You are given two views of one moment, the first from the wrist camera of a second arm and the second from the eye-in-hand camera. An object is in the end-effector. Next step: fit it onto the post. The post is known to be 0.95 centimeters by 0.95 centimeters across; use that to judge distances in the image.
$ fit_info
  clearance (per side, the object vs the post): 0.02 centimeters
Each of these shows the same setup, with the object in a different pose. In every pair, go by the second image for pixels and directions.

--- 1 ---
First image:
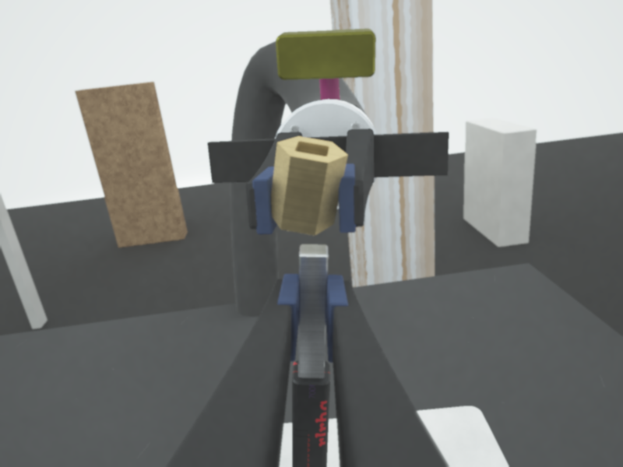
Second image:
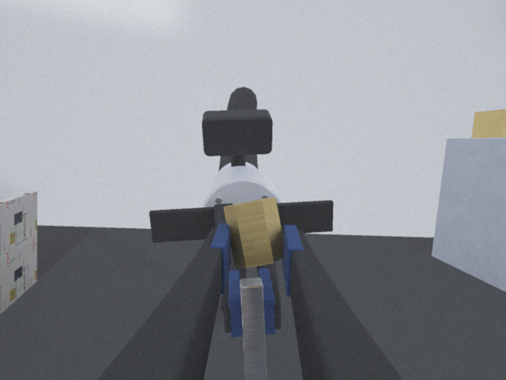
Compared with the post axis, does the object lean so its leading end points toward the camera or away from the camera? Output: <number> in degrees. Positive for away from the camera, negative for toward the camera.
-8.4
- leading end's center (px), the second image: [260, 260]

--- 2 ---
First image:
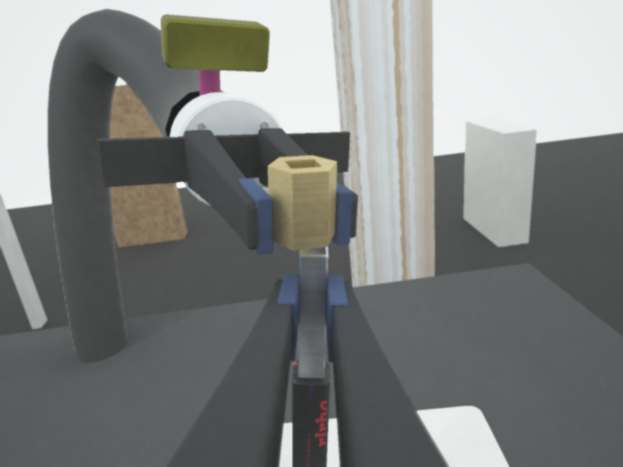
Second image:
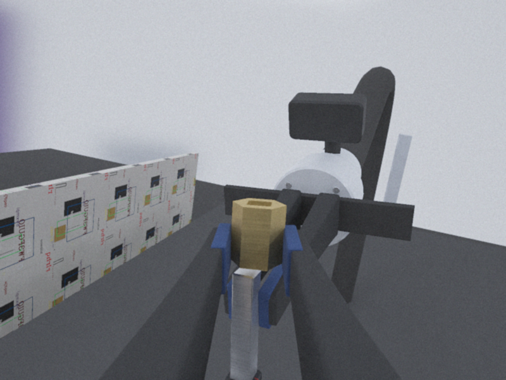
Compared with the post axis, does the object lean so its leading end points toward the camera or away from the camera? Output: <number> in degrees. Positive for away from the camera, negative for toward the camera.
-2.1
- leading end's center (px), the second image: [255, 261]

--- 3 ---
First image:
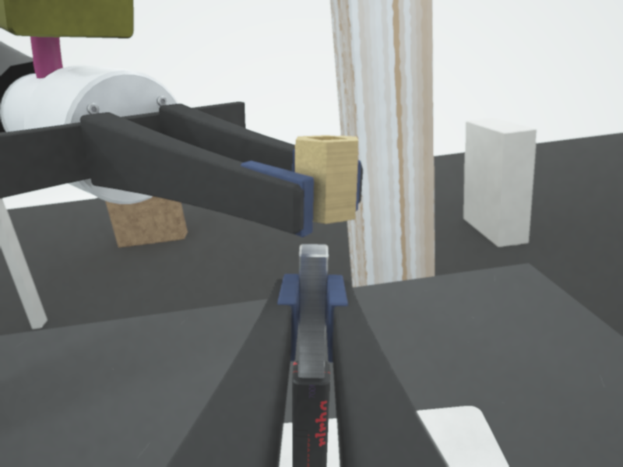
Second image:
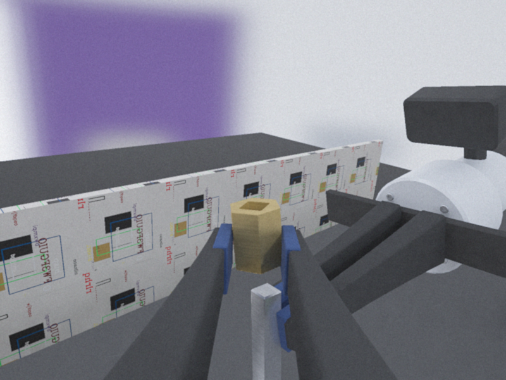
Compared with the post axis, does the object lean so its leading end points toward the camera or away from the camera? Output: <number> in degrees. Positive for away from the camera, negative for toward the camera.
2.3
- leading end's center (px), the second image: [258, 261]

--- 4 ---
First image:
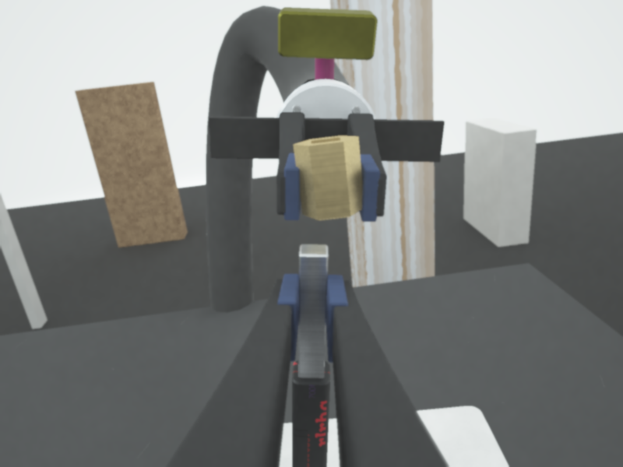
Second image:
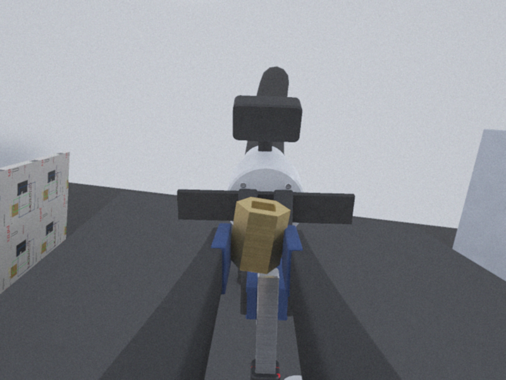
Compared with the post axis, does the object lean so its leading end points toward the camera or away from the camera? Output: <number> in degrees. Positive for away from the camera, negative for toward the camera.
3.5
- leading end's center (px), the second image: [253, 261]

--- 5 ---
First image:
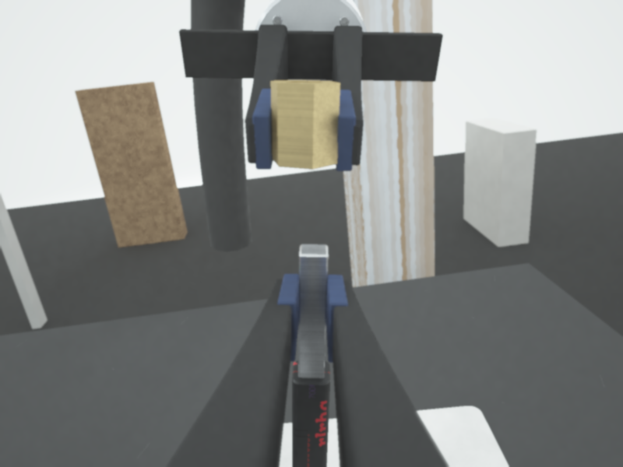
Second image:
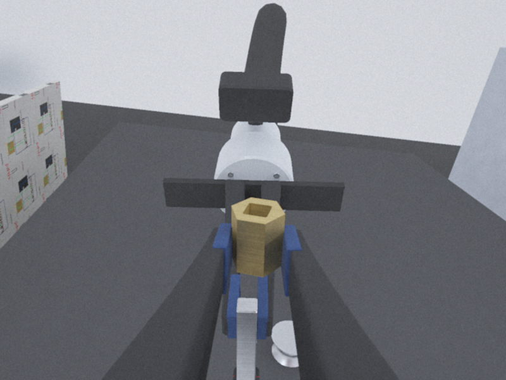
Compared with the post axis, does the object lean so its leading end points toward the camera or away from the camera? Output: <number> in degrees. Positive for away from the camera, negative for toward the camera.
0.0
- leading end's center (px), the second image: [256, 261]

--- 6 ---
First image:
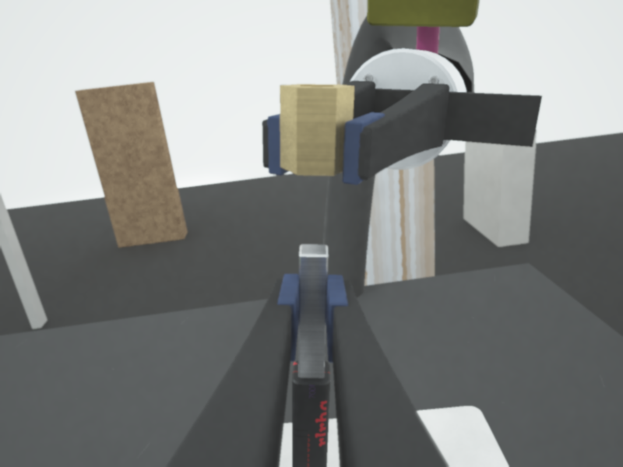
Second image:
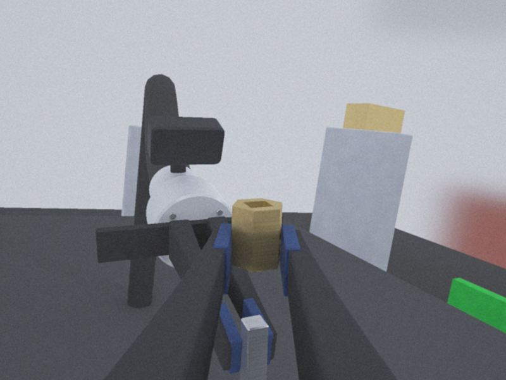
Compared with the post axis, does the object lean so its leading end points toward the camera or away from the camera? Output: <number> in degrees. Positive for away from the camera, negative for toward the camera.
-0.1
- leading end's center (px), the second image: [256, 261]
